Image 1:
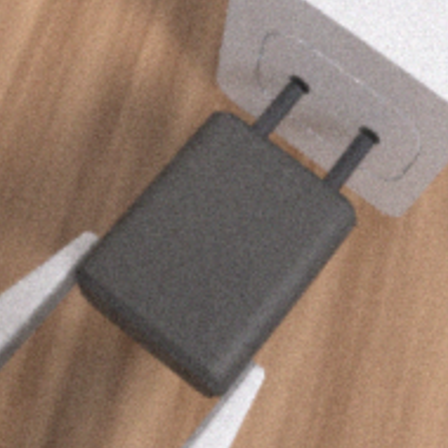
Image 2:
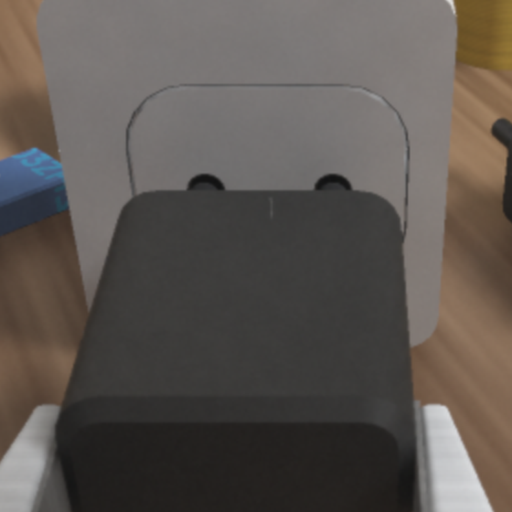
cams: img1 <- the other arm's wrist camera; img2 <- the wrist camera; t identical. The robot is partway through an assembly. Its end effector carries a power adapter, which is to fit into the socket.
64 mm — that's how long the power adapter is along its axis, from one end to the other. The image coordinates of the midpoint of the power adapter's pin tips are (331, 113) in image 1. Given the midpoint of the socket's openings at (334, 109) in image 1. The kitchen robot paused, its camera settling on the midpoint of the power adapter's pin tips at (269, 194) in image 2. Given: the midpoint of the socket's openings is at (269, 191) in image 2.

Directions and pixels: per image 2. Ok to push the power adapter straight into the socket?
Yes. It's lined up and straight, so guide it straight in.
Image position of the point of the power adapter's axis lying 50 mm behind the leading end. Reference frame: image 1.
(187, 289)
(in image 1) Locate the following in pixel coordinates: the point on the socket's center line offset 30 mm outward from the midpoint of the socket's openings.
(252, 210)
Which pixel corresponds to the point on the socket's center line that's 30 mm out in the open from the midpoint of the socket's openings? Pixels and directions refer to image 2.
(257, 304)
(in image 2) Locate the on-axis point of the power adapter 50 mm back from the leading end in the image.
(246, 406)
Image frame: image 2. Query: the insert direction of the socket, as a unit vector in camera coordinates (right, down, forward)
[0.00, -0.66, 0.75]
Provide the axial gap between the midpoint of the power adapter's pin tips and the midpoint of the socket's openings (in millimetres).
1.4 mm
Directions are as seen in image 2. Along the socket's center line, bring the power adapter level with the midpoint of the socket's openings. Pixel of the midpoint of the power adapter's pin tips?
(269, 189)
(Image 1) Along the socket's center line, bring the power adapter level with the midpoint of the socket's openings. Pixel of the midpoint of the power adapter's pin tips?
(334, 109)
